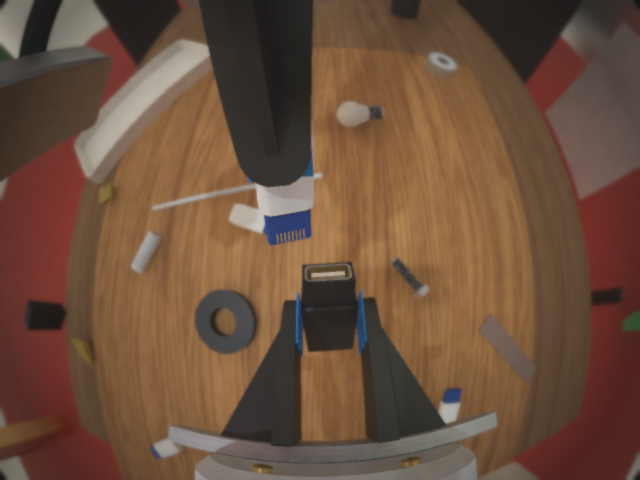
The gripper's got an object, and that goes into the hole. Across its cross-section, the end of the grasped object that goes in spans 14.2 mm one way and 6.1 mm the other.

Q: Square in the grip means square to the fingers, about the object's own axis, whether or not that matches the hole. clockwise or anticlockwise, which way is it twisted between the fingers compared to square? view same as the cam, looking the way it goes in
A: anticlockwise

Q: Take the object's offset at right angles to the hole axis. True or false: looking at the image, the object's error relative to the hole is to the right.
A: False

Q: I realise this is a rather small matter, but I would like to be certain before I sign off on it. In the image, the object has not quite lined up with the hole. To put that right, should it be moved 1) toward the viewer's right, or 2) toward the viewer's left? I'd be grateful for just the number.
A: 1

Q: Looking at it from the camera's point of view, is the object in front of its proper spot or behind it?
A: behind

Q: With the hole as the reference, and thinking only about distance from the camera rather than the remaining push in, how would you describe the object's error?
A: Further from the camera than the target

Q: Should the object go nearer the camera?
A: Yes

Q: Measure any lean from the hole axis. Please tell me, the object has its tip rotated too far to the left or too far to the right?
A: Too far to the left.

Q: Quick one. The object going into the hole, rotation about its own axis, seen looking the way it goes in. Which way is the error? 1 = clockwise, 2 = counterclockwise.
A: 2

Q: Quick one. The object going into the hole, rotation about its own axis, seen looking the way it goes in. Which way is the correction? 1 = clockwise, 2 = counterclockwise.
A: 1

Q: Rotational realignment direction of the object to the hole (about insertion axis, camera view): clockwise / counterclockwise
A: clockwise
